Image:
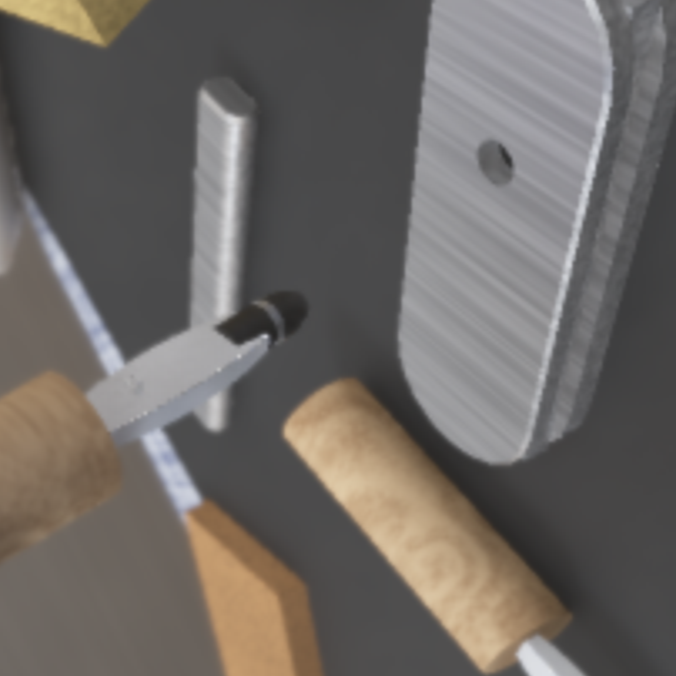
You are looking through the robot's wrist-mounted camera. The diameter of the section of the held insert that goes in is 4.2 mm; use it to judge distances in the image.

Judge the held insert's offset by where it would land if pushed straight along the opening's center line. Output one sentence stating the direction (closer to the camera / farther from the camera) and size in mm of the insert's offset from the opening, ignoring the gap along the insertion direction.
The insert is 6.1 mm closer to the camera.
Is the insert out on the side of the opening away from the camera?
No
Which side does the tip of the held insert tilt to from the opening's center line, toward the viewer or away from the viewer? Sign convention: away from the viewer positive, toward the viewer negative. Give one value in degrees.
7
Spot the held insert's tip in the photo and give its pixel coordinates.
(299, 303)
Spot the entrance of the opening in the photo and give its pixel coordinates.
(495, 162)
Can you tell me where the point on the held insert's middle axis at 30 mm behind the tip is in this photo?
(18, 470)
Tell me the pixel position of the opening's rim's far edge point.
(481, 170)
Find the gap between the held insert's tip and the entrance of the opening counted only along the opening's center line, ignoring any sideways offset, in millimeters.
25.2 mm
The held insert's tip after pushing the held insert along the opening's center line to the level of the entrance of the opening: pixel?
(548, 170)
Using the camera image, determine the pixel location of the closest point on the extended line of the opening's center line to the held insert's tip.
(258, 288)
